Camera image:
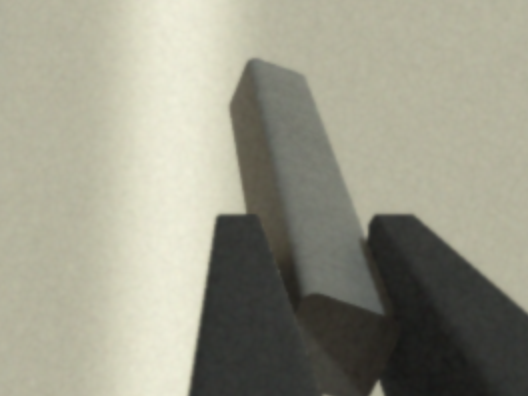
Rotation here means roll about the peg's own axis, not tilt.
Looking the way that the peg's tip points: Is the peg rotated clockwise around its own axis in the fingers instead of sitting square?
yes
